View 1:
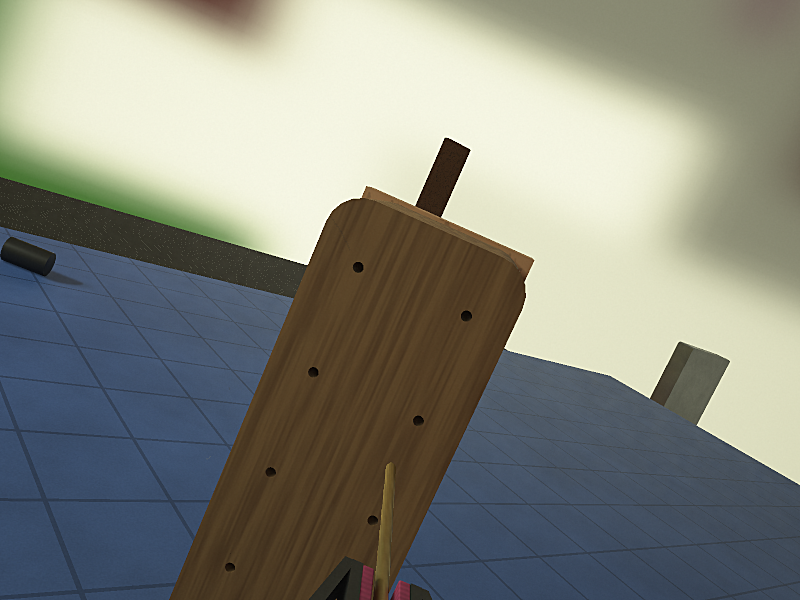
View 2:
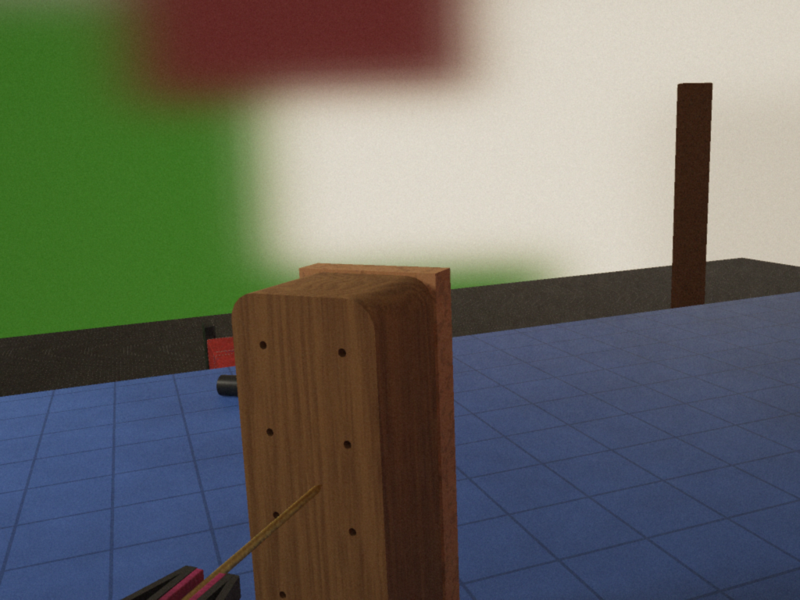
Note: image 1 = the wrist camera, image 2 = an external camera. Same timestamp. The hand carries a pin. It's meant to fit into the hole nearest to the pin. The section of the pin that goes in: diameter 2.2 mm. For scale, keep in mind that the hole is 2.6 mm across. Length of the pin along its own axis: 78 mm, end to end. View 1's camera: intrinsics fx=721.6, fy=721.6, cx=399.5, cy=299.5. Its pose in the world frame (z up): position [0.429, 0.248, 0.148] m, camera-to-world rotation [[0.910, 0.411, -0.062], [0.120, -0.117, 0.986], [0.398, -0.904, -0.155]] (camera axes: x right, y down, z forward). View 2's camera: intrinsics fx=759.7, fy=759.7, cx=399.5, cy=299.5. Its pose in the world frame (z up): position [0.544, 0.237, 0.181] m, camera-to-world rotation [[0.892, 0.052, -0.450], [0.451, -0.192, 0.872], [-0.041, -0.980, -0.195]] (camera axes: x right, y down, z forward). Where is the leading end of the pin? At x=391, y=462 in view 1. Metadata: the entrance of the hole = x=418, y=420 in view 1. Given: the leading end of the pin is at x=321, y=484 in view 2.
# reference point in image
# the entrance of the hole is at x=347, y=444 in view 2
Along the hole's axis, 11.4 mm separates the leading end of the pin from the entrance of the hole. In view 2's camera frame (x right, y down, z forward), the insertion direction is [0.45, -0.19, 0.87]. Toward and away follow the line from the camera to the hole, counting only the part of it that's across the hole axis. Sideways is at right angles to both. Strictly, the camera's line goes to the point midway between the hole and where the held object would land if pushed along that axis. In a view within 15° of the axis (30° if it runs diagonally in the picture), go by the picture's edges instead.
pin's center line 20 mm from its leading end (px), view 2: x=286, y=515
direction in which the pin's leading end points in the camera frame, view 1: [0.02, -0.13, 0.99]
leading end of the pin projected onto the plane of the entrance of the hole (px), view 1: x=397, y=446
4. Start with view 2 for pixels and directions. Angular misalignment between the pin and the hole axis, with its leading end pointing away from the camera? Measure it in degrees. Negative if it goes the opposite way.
6
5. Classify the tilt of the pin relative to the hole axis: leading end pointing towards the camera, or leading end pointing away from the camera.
away
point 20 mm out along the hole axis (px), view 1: x=409, y=448
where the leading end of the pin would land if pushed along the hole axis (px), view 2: x=343, y=468
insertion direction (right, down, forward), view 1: [0.12, -0.12, 0.99]
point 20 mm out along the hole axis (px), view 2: x=308, y=471
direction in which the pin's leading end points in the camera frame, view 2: [0.36, -0.17, 0.92]
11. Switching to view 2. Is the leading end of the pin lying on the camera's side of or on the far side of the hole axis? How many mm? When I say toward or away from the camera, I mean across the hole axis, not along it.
6 mm to the far side
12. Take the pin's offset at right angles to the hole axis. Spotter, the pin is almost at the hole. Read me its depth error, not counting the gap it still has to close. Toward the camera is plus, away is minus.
-6 mm
